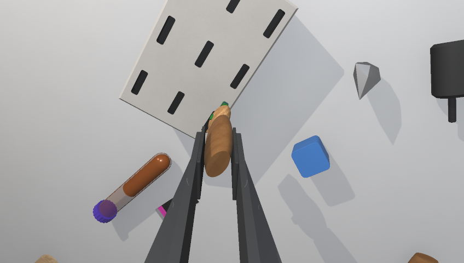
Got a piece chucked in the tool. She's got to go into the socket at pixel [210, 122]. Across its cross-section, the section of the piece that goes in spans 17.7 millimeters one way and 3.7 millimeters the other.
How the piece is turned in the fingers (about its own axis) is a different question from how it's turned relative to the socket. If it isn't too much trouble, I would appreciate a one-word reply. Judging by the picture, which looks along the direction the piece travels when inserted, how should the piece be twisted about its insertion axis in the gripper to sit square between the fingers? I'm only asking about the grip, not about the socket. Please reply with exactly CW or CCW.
CCW
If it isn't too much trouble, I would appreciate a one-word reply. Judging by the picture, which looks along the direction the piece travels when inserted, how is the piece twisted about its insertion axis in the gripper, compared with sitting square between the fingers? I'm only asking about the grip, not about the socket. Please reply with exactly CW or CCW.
CW
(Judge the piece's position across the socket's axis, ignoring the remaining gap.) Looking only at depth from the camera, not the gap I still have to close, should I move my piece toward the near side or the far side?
Toward the far side.
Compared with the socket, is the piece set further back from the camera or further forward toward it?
Further forward
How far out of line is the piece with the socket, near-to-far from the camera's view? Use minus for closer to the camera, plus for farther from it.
-14 mm
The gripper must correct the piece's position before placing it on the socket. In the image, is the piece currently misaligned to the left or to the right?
To the right
